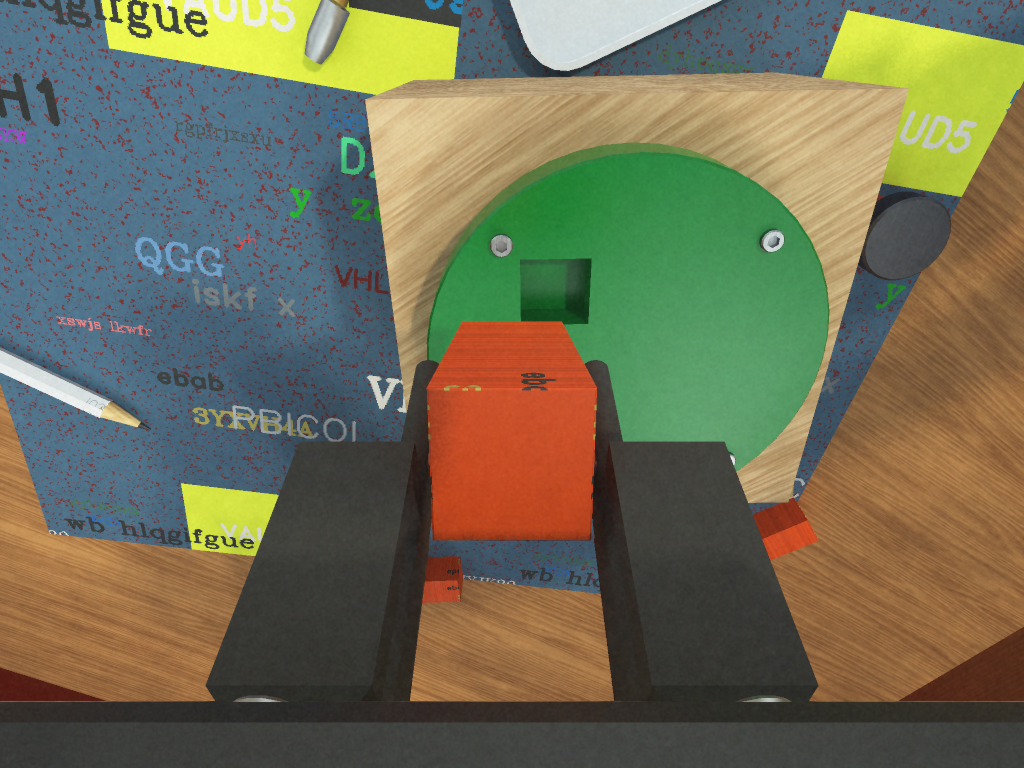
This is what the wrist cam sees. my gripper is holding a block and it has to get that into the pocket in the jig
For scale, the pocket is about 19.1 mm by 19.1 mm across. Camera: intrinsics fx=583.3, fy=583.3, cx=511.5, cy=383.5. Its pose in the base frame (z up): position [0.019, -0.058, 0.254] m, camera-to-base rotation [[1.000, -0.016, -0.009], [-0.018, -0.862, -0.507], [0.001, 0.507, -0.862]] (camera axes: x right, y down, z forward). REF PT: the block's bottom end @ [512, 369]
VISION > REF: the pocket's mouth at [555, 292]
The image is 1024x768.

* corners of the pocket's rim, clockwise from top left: [520, 259], [591, 258], [588, 323], [520, 325]
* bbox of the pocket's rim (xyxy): [520, 258, 591, 325]
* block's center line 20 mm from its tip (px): [512, 399]
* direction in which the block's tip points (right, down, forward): [0.00, -0.26, 0.97]
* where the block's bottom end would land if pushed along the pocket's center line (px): [511, 272]
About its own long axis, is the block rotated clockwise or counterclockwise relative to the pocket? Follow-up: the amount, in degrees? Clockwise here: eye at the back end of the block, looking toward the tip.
1.1° clockwise
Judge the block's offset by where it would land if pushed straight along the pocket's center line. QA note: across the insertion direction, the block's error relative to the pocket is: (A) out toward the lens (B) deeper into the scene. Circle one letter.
A
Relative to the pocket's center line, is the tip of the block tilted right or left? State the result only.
left
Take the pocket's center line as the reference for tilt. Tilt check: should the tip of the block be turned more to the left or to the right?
right
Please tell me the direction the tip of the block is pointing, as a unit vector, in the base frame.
[0.00, -0.27, -0.96]
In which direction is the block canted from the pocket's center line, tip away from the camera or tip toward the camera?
away
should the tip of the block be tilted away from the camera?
no
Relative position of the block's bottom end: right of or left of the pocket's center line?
left
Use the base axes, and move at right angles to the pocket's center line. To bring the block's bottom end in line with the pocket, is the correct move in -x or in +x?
+x
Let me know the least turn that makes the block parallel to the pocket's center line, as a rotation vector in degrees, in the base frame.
[16, 0, 0]
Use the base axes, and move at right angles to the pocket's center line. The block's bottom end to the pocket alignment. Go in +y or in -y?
-y
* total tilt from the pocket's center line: 15.5°
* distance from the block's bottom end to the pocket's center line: 13 mm
